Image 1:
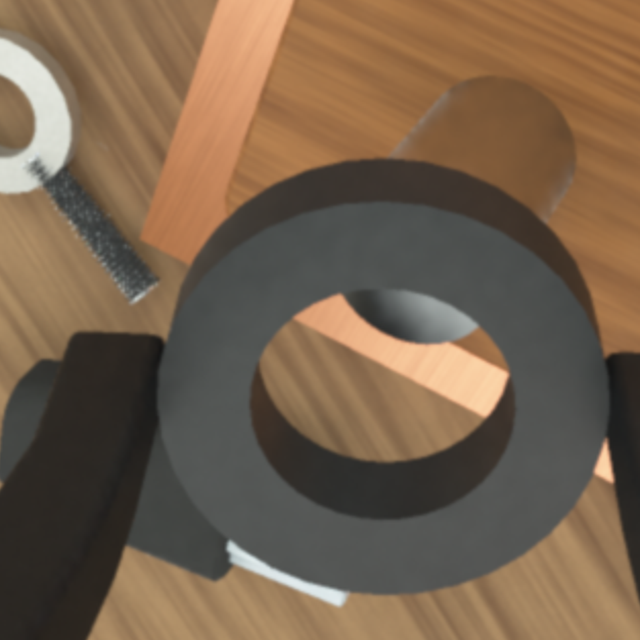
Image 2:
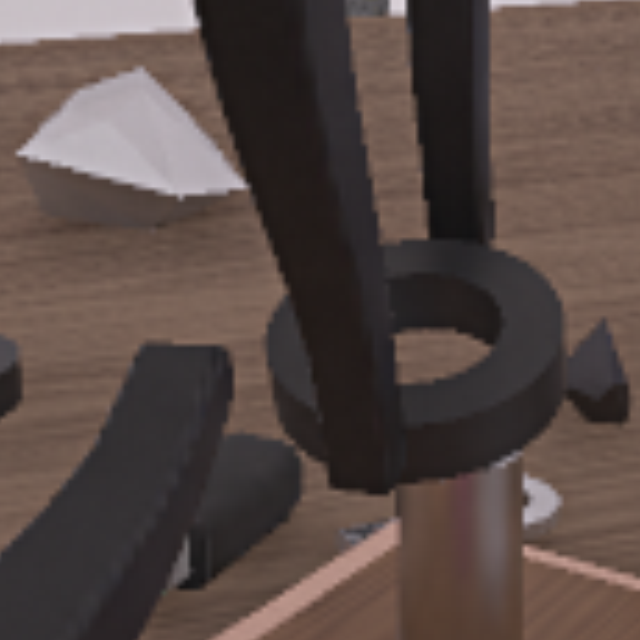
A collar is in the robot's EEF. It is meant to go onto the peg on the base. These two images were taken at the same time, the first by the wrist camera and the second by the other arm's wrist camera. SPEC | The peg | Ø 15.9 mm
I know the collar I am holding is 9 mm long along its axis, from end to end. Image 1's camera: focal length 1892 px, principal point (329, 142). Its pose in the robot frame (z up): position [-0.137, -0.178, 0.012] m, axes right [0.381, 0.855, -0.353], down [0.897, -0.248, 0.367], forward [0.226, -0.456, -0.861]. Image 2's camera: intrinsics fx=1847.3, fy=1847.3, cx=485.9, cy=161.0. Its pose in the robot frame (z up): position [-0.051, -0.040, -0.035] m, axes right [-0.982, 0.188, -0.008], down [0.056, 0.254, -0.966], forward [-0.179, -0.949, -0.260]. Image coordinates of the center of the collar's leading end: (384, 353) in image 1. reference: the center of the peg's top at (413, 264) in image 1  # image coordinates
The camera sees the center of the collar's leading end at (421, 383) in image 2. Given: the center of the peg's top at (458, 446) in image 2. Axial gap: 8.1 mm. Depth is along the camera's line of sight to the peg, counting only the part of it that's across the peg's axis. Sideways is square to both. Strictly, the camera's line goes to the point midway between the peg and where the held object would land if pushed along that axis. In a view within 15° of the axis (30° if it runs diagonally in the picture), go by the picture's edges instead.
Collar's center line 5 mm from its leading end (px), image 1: (383, 382)
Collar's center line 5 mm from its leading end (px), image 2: (417, 352)
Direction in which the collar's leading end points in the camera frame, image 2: [0.07, 0.84, 0.54]
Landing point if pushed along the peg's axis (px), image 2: (422, 443)
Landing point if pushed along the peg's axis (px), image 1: (414, 311)

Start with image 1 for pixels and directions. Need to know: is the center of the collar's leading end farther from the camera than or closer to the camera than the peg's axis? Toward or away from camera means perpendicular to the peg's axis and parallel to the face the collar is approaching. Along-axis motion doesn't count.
Farther

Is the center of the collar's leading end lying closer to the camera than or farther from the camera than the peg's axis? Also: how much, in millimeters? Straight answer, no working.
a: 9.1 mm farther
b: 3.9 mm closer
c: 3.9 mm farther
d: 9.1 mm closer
c

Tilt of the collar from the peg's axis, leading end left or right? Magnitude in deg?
15° left

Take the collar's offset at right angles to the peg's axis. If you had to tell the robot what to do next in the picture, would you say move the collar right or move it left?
I'd say move it left.

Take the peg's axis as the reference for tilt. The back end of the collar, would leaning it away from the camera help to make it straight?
Yes

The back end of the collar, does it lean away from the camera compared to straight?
No

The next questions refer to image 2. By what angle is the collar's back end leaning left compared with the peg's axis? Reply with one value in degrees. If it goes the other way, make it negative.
4

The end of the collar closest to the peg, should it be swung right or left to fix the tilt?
It should be swung left.
